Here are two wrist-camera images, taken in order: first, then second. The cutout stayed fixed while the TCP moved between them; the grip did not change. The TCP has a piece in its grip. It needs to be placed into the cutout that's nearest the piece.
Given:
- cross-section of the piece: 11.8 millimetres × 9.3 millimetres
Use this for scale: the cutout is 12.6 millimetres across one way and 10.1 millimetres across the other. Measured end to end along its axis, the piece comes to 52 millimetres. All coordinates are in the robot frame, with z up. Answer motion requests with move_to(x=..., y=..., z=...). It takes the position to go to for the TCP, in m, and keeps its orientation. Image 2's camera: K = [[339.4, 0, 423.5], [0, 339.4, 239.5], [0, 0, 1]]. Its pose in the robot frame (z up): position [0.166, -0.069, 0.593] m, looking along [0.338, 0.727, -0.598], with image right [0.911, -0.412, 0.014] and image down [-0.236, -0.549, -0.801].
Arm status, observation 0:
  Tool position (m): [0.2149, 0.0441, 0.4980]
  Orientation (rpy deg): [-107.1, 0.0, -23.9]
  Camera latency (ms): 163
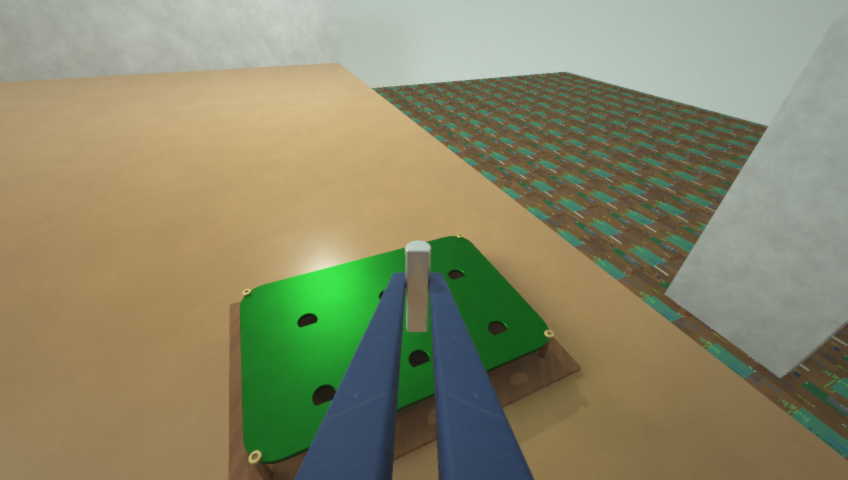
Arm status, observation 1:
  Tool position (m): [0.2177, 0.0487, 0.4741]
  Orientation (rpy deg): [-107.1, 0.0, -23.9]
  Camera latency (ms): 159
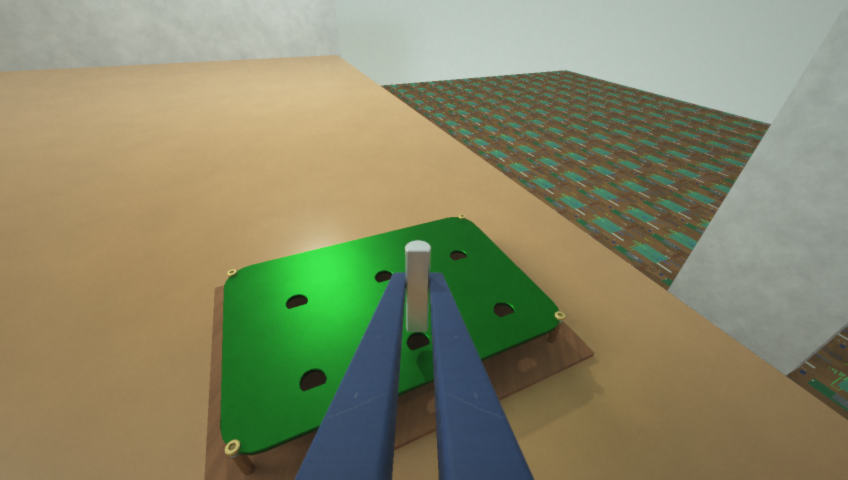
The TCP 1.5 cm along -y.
move_to(x=0.2177, y=0.0337, z=0.4741)
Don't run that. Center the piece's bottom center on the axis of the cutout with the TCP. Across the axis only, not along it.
move_to(x=0.2180, y=0.0477, z=0.4741)
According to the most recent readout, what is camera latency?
159 ms
